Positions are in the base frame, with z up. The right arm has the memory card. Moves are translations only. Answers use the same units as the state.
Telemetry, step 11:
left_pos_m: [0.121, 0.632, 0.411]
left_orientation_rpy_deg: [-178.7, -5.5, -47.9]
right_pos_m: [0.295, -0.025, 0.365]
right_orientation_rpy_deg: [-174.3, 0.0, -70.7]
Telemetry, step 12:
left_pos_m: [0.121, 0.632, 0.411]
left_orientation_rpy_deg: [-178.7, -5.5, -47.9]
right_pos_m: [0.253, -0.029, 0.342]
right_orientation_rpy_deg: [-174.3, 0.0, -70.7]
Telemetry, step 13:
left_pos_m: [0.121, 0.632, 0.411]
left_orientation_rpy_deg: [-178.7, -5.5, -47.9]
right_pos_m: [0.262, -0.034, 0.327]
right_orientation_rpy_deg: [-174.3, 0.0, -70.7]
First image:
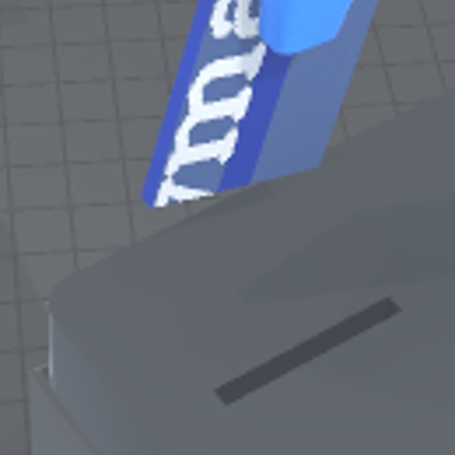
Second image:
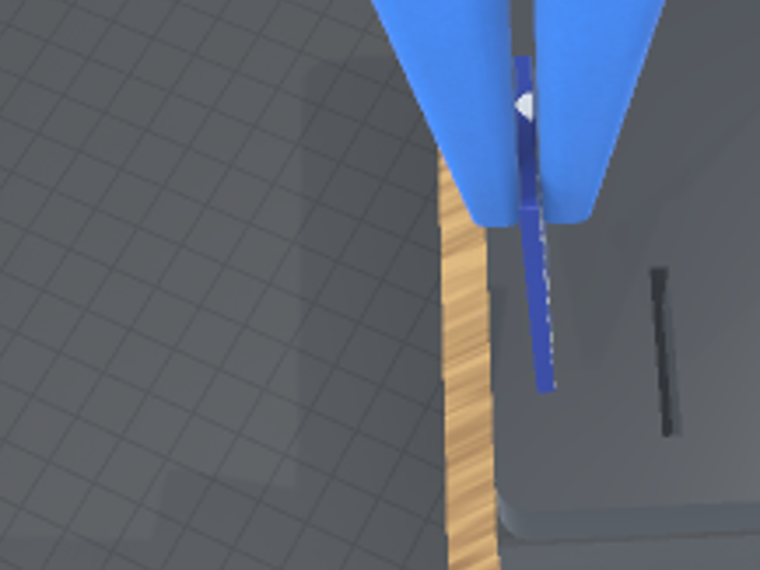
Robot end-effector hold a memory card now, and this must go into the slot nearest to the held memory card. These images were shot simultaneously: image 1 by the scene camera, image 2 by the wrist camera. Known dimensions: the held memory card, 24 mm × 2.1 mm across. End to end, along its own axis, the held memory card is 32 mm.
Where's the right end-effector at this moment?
[0.262, -0.034, 0.327]
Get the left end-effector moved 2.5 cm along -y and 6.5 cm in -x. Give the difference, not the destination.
[-0.065, -0.025, 0.000]
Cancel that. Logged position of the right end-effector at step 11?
[0.295, -0.025, 0.365]
